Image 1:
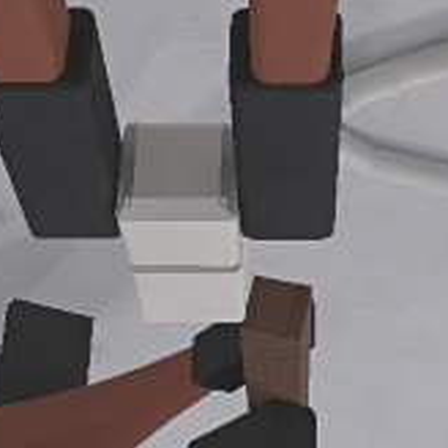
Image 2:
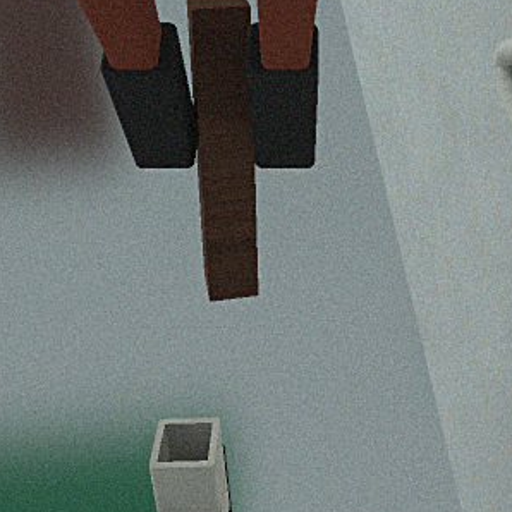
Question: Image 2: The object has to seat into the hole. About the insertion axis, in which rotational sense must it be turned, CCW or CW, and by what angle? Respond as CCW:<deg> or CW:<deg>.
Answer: CW:12
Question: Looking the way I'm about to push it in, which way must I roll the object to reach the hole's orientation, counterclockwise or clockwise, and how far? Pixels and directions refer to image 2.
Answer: Clockwise, 12°.
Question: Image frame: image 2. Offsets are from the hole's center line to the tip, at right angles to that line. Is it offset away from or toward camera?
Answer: Away
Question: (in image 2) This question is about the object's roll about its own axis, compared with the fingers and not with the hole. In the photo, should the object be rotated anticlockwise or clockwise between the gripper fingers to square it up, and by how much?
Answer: It should be rotated 12° clockwise between the fingers.
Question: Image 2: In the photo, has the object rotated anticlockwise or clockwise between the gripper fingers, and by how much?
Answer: It has rotated 12° anticlockwise between the fingers.
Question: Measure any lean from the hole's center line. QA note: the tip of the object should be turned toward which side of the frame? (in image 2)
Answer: Right
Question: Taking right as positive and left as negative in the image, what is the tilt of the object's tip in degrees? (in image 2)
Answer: -2°
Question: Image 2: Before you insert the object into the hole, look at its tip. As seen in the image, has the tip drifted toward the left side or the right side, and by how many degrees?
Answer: The left side, 2 degrees
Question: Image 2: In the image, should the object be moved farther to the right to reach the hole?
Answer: No
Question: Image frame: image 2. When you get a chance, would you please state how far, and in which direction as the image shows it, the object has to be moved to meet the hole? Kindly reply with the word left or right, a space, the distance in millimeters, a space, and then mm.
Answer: left 11.2 mm
